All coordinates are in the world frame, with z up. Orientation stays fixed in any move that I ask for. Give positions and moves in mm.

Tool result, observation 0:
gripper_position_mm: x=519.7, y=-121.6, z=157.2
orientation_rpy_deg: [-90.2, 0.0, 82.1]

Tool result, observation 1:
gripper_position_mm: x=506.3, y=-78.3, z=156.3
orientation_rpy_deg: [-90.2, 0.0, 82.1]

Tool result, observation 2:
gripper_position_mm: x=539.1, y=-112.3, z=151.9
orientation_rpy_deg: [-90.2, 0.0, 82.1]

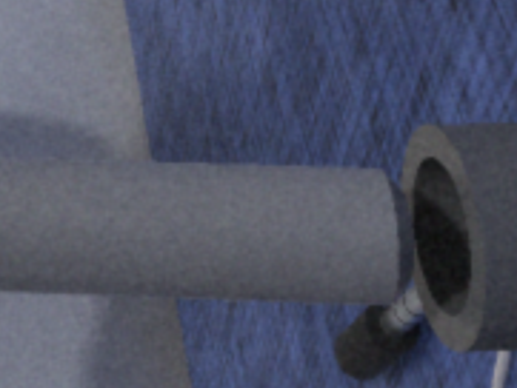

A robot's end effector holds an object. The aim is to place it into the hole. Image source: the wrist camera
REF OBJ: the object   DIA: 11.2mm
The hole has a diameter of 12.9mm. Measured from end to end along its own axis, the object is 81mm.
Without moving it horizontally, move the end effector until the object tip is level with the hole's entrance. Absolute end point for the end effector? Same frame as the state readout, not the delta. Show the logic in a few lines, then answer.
Now at x=539.1, y=-112.3, z=151.9
Move by x=0.0, y=0.0, z=-3.0
x: 539.1 + 0.0 = 539.1
y: -112.3 + 0.0 = -112.3
z: 151.9 - 3.0 = 148.9
Final answer: x=539.1, y=-112.3, z=148.9
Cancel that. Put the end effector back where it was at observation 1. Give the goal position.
x=506.3, y=-78.3, z=156.3
